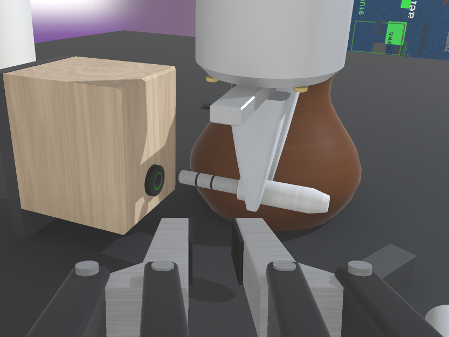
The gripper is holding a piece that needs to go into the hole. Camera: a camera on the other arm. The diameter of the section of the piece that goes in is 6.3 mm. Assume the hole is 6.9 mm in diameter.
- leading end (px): (180, 176)
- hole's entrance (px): (157, 181)
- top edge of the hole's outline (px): (159, 174)
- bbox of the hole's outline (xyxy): [154, 174, 161, 188]
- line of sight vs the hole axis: 65 degrees
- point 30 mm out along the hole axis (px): (216, 193)
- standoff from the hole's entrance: 10.3 mm
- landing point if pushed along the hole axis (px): (160, 172)
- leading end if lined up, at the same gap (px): (177, 185)
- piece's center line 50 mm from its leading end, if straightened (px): (284, 196)
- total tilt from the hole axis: 1 degree
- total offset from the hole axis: 4.5 mm
